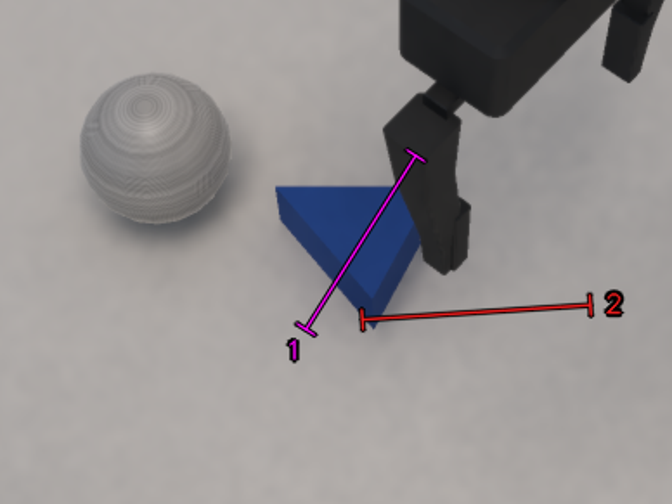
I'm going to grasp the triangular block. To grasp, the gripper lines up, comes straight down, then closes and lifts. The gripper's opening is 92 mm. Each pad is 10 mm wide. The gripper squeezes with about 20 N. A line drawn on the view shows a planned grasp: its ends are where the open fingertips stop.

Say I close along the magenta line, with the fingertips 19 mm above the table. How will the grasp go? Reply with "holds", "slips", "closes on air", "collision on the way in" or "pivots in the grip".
holds
